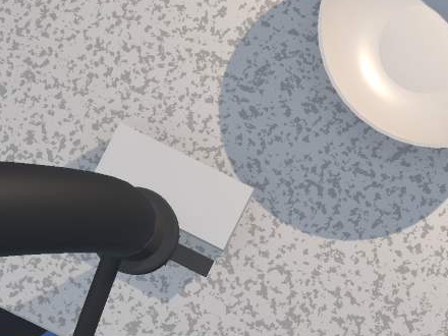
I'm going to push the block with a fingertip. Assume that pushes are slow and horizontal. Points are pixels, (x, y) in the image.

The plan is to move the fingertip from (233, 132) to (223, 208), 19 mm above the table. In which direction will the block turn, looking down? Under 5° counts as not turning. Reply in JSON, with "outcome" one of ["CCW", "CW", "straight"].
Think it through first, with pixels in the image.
In the image, it goes mostly down.
The center of mass is at (172, 188).
The push's line passes right of the center of mass.
Pushing down, right of the center of mass, turns it clockwise.
Answer: {"outcome": "CW"}
